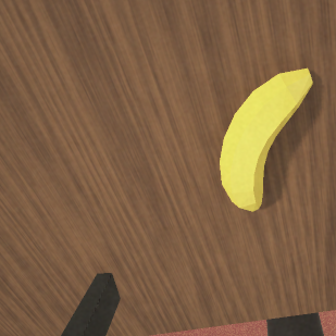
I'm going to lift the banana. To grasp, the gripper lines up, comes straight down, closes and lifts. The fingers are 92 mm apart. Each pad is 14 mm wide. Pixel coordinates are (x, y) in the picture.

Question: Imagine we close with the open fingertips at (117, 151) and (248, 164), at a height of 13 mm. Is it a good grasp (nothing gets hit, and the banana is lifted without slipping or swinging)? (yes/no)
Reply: no
